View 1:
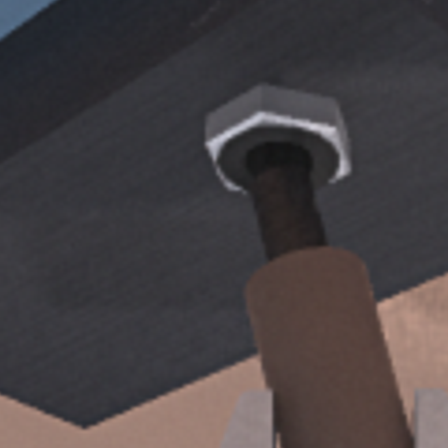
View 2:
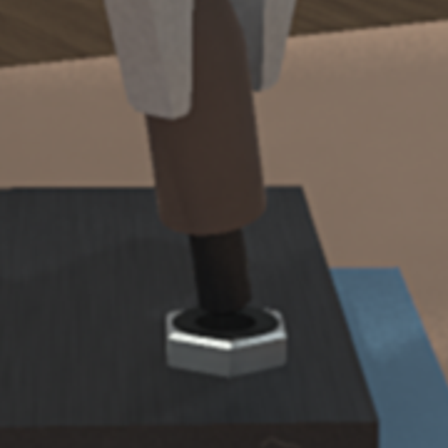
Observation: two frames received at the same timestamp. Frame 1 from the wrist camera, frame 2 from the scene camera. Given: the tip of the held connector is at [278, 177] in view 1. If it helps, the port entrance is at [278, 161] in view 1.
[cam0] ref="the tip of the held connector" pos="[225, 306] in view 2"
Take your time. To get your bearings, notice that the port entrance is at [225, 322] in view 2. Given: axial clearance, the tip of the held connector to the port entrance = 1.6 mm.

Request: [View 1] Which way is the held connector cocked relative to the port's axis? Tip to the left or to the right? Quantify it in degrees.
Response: left, 13 degrees

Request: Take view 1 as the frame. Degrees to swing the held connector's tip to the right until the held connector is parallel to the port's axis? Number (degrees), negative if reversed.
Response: 13

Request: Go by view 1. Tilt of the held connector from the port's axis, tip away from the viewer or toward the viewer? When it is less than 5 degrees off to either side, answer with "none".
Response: none
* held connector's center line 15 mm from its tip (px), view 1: [315, 322]
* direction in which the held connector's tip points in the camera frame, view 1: [-0.22, -0.90, 0.38]
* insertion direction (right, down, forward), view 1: [0.00, -0.93, 0.38]
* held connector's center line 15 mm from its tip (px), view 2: [208, 172]
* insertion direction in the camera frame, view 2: [-0.02, 0.97, 0.25]
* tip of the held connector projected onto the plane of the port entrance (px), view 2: [225, 322]
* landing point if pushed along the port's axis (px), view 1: [278, 161]
